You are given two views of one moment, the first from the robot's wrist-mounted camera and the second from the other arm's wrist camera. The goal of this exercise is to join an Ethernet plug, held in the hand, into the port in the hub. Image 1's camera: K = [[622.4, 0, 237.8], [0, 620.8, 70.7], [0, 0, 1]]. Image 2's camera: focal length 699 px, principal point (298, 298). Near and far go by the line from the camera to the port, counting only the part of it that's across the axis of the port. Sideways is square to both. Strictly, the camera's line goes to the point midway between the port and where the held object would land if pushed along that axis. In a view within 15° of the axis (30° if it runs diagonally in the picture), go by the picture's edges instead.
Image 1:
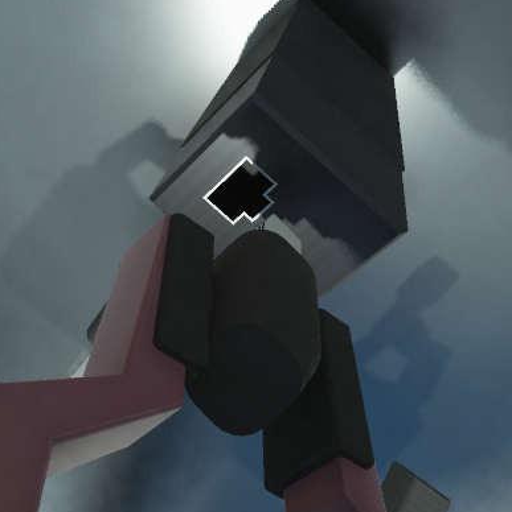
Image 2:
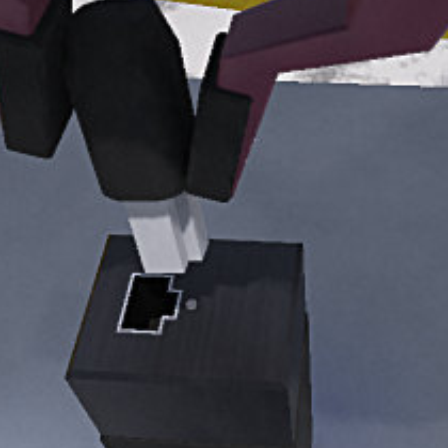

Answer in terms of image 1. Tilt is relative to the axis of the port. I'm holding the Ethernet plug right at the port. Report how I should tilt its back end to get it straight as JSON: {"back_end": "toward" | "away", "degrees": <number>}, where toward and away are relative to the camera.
{"back_end": "away", "degrees": 15}
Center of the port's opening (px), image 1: (239, 191)
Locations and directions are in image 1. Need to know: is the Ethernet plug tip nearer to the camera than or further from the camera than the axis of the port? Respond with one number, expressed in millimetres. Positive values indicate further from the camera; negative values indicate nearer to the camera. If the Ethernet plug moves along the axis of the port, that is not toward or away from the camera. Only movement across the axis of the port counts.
+1.5
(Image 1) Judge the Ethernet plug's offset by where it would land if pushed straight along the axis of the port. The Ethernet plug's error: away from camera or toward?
Away from the camera.
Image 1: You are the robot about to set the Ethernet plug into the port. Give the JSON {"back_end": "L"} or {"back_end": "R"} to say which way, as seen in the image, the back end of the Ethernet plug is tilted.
{"back_end": "R"}
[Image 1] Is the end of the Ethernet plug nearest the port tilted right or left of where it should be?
left
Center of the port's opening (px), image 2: (146, 302)
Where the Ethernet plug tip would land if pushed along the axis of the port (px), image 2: (186, 296)
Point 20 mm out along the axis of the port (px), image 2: (119, 232)
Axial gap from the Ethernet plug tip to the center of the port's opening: 13.0 mm
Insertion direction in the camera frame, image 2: [0.03, 0.57, 0.82]
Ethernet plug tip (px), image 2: (174, 252)
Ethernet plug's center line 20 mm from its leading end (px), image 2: (146, 146)
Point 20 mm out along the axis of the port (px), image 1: (215, 250)
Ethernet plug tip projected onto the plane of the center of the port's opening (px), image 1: (274, 210)
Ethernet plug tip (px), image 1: (263, 249)
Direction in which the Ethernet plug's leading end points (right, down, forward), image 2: [0.10, 0.76, 0.65]
